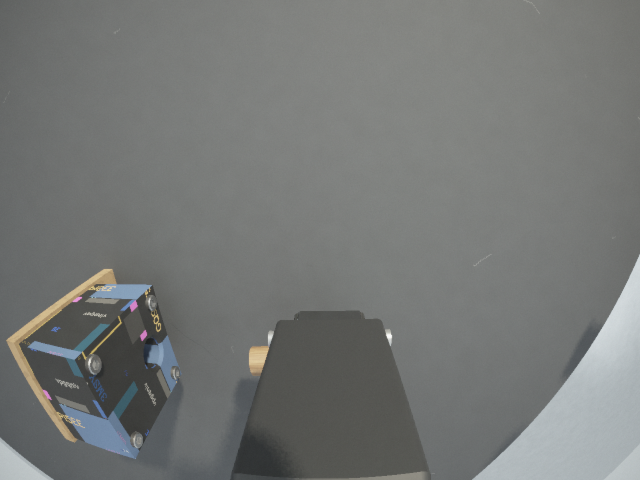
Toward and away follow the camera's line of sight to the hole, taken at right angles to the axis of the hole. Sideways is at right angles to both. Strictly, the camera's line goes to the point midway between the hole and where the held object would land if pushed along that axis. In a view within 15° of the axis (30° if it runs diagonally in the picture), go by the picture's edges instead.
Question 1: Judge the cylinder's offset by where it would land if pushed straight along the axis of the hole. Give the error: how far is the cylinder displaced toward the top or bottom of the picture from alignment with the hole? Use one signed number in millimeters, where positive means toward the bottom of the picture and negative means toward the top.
+0.6 mm
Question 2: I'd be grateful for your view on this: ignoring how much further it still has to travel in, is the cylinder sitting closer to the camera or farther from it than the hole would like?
farther
